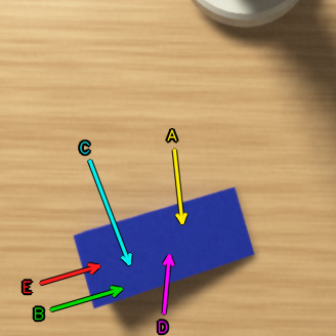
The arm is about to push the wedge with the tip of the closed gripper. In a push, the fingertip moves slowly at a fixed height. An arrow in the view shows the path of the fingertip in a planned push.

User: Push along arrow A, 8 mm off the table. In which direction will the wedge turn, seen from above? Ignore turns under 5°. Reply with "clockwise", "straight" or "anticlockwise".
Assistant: clockwise
